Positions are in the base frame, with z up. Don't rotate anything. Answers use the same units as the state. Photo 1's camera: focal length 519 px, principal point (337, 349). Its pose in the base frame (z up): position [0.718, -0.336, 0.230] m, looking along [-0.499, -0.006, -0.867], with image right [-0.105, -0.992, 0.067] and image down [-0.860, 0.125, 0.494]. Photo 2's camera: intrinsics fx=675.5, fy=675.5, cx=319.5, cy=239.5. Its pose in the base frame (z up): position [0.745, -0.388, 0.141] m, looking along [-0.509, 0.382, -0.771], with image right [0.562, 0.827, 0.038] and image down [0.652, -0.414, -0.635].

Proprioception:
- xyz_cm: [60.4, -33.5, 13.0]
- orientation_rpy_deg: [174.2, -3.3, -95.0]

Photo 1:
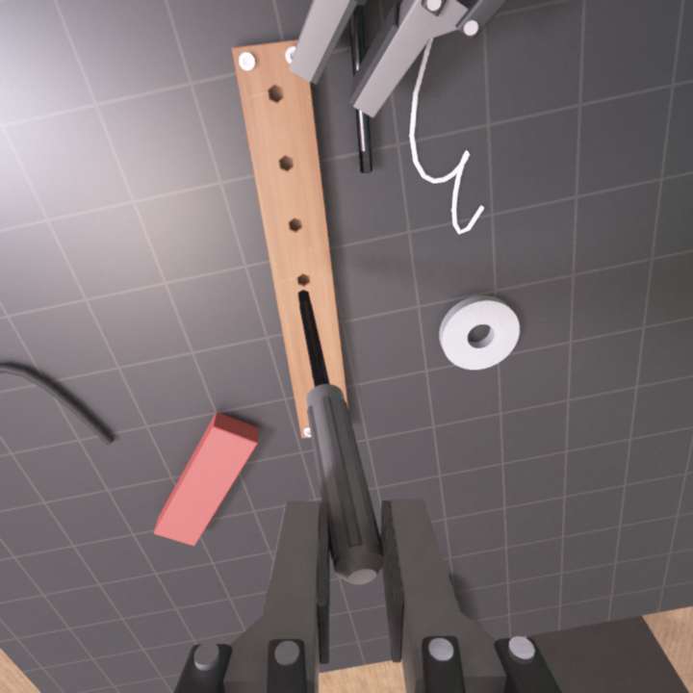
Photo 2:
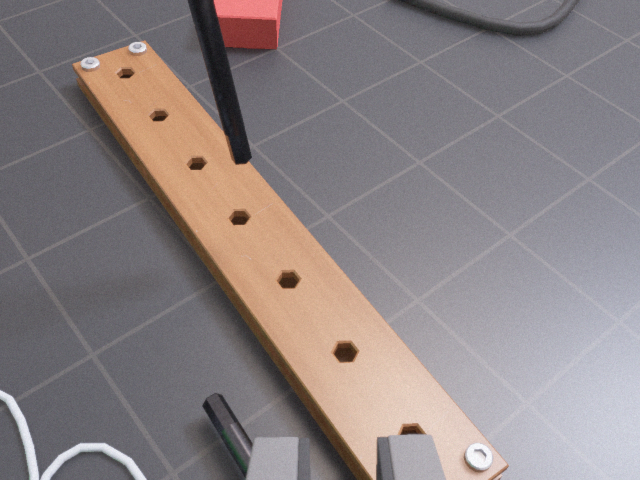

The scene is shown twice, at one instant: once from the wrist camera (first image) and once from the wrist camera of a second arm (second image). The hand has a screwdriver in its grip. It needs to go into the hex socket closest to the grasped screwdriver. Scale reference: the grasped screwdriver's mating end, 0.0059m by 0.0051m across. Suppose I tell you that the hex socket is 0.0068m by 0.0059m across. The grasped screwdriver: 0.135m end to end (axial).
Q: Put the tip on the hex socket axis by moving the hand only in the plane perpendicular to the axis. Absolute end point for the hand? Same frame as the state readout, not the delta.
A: [59.9, -33.5, 13.0]
